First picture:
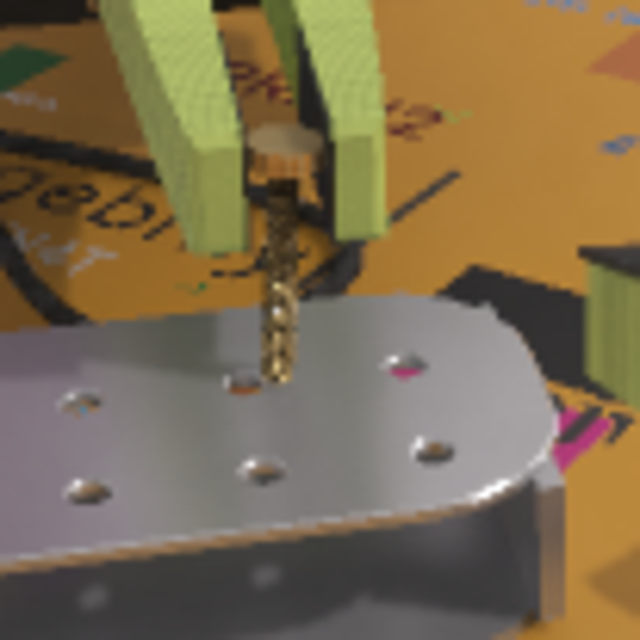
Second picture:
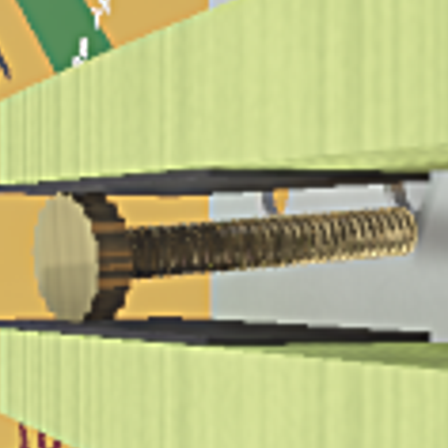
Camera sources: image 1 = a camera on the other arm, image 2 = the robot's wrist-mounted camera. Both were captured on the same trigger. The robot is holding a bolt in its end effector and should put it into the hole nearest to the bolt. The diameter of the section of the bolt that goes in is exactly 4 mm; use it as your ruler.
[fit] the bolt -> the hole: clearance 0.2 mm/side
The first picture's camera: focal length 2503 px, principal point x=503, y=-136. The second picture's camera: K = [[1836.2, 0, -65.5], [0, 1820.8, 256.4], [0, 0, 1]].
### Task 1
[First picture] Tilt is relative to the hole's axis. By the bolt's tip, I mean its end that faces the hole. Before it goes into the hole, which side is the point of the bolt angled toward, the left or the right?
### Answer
It's angled toward the left.
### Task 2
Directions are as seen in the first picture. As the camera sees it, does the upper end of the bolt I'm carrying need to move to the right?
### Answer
No
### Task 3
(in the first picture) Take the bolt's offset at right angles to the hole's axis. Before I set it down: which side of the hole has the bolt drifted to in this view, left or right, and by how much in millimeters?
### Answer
Right, 3.7 millimeters
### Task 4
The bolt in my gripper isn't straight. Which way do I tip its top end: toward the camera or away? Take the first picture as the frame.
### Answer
Toward the camera.
